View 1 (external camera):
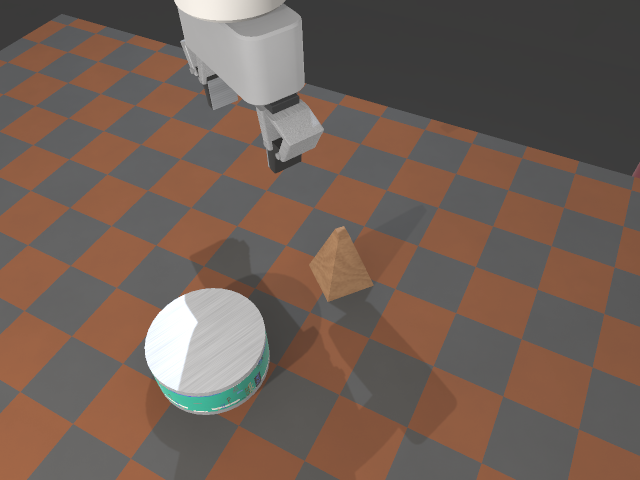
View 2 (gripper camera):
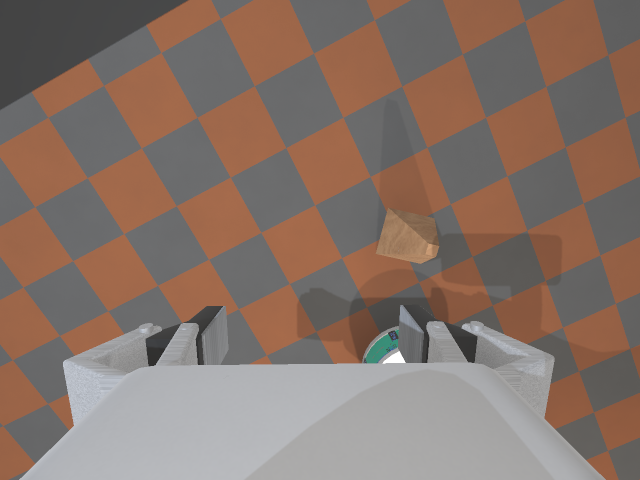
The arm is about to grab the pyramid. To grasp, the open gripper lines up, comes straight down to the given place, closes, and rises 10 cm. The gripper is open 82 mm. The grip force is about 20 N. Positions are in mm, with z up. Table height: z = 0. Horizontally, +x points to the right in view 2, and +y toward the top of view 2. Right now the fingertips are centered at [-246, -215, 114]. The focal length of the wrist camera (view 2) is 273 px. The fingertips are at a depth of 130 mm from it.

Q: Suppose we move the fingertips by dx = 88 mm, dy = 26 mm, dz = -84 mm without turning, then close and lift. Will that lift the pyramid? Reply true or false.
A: true

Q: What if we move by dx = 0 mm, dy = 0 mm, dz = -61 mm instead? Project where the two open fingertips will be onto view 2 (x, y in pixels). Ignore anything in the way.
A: [254, 284] and [372, 284]

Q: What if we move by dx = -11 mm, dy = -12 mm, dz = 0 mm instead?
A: [205, 351] and [374, 349]

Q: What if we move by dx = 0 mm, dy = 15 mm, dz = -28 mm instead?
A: [241, 277] and [385, 277]
